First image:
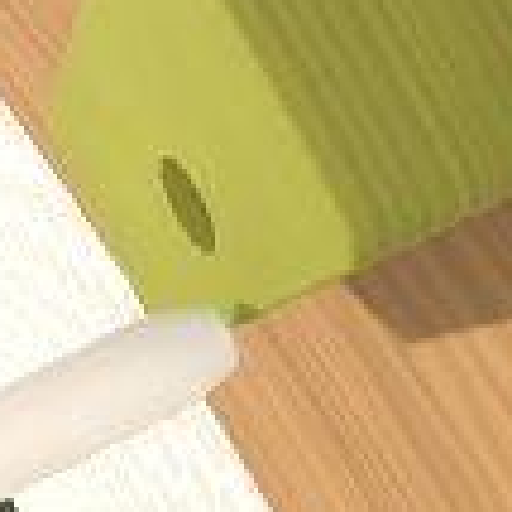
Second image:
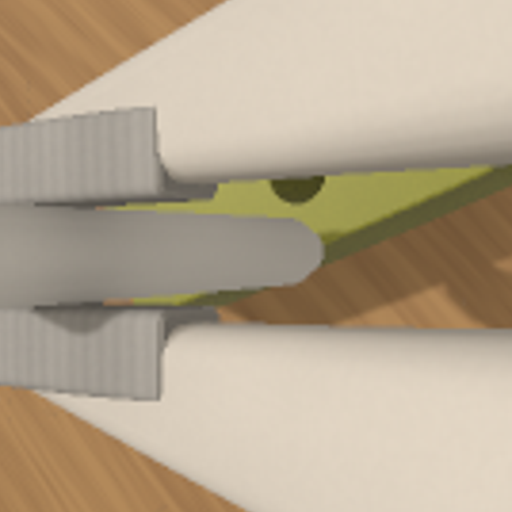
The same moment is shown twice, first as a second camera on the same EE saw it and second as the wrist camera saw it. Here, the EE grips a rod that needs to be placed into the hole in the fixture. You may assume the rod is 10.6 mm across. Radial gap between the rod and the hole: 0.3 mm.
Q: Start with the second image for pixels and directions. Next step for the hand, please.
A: Shift the rod 1.3 cm up in the image and 0.3 cm farther from the camera. Then push it straight in.
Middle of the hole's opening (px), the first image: (187, 205)
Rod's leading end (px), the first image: (220, 336)
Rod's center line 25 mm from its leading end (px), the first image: (11, 438)
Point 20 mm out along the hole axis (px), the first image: (19, 287)
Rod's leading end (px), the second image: (304, 251)
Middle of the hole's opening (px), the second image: (296, 171)
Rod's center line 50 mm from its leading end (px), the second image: (122, 254)
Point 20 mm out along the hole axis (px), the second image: (237, 164)
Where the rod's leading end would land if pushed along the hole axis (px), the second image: (311, 250)
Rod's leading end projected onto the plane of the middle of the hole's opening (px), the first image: (242, 325)
